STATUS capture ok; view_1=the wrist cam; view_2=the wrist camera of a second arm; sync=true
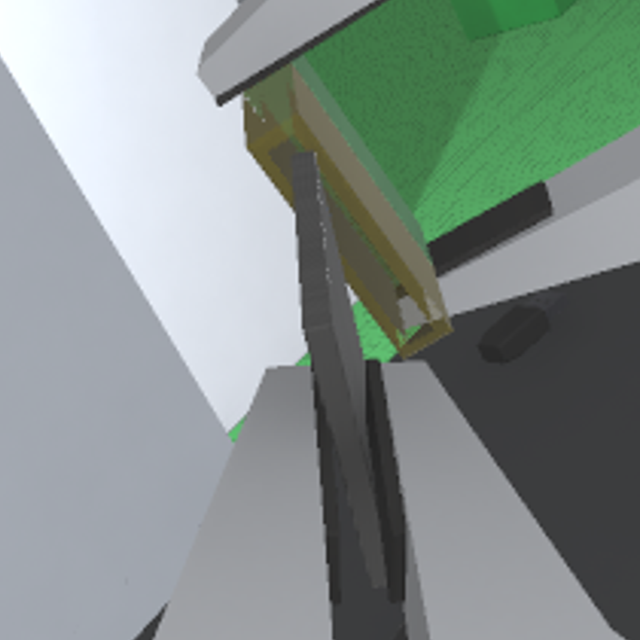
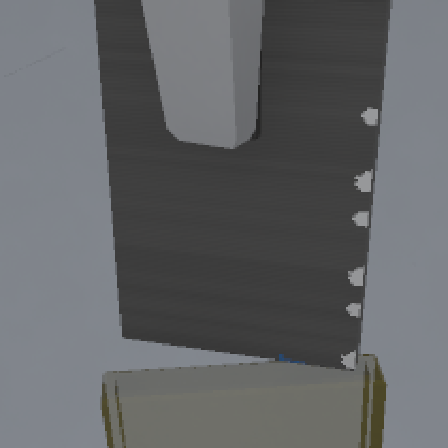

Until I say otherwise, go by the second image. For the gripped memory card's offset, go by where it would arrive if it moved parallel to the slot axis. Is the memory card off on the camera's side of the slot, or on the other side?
the other side
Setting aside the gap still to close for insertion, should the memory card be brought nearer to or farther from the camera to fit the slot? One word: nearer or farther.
nearer
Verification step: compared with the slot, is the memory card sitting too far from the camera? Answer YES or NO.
YES
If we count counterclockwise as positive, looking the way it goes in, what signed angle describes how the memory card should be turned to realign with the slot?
20°
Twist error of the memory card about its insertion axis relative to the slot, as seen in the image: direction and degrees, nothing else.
clockwise 20°
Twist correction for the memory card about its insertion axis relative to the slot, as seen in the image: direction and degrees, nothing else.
counterclockwise 20°
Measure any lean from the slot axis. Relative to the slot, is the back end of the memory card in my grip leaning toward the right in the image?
Yes
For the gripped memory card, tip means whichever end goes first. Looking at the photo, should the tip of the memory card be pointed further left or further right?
It should be pointed further right.
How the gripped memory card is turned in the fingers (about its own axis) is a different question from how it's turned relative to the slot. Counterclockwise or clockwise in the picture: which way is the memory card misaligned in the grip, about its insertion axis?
counterclockwise
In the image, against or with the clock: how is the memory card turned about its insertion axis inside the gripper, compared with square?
against the clock
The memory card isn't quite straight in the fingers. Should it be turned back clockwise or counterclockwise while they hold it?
It should be turned back clockwise, 12 degrees.
